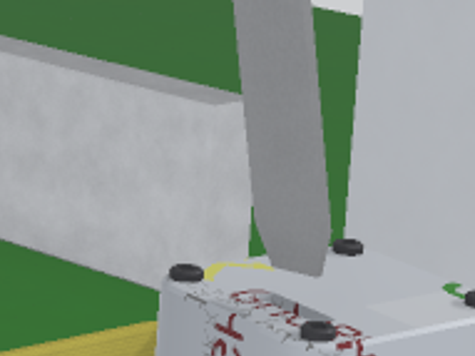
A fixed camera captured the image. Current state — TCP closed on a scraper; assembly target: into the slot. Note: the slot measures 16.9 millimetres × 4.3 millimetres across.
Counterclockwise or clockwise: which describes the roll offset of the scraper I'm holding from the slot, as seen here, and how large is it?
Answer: Counterclockwise, 11°.

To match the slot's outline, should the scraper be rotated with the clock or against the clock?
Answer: with

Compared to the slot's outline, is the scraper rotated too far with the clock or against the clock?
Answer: against

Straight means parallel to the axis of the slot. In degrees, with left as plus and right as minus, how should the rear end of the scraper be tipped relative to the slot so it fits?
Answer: -9°

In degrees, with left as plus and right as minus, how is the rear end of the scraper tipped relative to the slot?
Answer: +9°

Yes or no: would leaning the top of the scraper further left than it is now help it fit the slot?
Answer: no

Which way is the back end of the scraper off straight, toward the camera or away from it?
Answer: Toward the camera, by 7°.

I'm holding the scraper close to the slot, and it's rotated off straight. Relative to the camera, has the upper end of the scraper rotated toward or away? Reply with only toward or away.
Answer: toward
